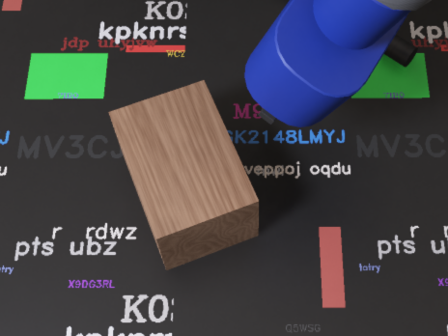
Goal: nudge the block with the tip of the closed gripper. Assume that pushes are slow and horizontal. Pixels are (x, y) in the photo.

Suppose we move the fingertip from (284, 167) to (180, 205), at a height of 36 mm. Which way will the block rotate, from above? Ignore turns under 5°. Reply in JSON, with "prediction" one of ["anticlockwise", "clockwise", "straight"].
{"prediction": "clockwise"}
